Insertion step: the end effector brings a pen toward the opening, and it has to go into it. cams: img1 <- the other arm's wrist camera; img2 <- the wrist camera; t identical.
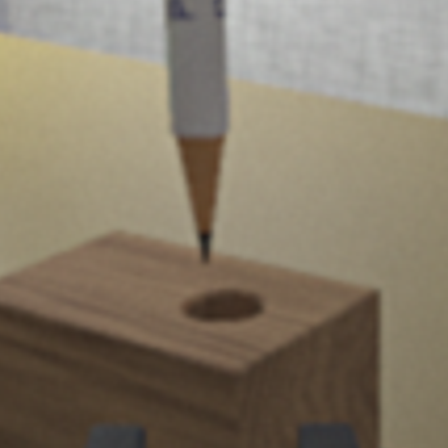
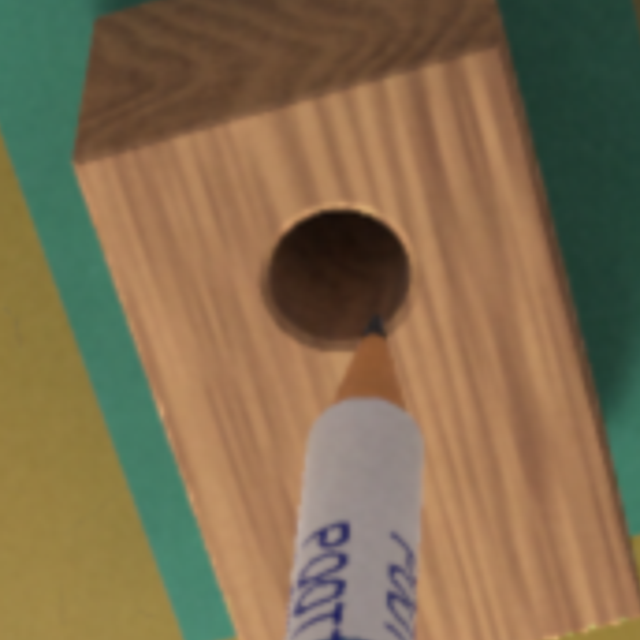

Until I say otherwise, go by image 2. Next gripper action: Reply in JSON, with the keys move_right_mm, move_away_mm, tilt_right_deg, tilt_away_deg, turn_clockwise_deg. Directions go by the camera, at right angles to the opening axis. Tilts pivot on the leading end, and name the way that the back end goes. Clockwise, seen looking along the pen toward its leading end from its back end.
{"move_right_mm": -3.1, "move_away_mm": -0.4, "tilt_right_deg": 5, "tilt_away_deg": -5, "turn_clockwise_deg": 0}
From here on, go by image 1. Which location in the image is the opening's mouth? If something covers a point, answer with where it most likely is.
[224, 305]
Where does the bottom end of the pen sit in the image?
[205, 262]
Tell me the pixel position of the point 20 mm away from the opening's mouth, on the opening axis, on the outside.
[218, 190]
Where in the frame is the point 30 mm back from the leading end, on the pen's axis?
[197, 76]
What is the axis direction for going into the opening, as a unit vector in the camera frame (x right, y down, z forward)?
[0.05, 0.94, 0.33]
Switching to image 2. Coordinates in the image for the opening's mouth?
[339, 278]
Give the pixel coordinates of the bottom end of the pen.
[376, 319]
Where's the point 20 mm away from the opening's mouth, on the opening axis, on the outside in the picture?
[344, 374]
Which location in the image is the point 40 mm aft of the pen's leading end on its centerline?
[355, 579]
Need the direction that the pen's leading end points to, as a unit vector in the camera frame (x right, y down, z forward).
[0.08, -0.60, 0.79]
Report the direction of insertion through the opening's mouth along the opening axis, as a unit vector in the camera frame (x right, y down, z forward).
[0.00, -0.53, 0.85]
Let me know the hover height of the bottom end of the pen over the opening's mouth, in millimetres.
8.4 mm
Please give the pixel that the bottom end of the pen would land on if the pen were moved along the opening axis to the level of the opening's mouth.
[373, 280]
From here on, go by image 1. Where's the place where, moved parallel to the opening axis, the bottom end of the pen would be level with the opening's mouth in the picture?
[208, 310]
